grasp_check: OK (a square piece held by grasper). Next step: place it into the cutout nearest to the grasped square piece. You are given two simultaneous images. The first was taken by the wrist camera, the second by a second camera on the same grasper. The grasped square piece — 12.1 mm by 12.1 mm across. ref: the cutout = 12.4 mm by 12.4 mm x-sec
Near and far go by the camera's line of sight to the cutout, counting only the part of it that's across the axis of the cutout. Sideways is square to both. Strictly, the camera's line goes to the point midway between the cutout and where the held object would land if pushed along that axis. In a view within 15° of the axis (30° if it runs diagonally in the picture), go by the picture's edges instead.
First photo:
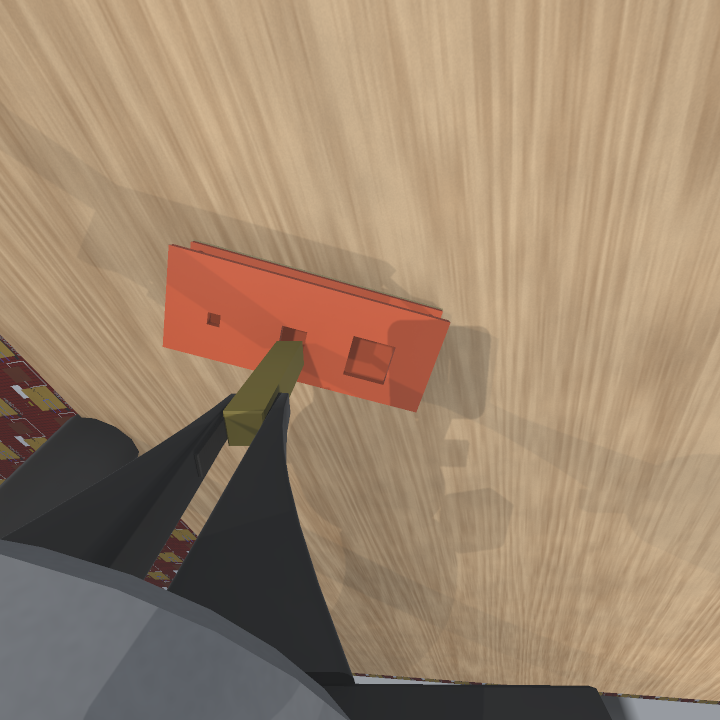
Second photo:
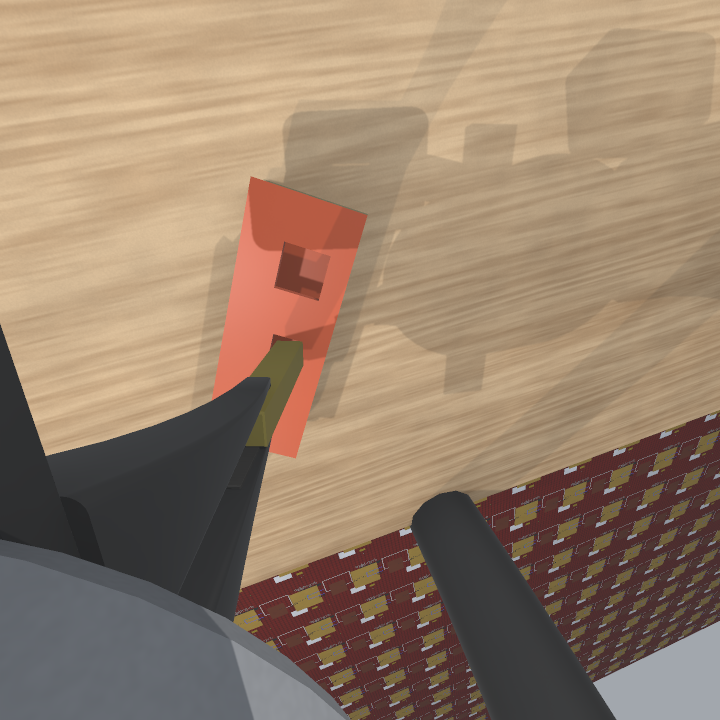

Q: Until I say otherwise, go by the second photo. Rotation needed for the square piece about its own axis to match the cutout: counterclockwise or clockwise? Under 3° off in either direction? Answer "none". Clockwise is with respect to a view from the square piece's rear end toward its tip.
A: Clockwise
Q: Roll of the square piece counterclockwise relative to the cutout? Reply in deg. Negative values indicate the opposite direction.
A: +16
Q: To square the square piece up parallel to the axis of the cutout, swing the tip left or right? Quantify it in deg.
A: Left, 2°
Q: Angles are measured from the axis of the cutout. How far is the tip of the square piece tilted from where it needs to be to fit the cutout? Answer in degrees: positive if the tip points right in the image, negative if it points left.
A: +2°
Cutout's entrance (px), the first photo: (292, 340)
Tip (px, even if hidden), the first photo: (290, 352)
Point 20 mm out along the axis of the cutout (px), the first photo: (282, 355)
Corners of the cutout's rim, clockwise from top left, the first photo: (282, 325), (307, 332), (302, 355), (277, 348)
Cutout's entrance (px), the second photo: (283, 348)
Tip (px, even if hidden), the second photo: (290, 352)
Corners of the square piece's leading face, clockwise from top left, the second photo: (278, 341), (301, 342), (302, 363), (279, 363)
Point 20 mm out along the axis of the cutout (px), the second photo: (274, 364)
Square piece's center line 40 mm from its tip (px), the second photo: (269, 388)
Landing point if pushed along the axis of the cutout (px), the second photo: (292, 349)
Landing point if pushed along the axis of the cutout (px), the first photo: (292, 349)
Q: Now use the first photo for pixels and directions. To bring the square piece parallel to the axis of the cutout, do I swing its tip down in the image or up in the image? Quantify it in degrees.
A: Up, 1°
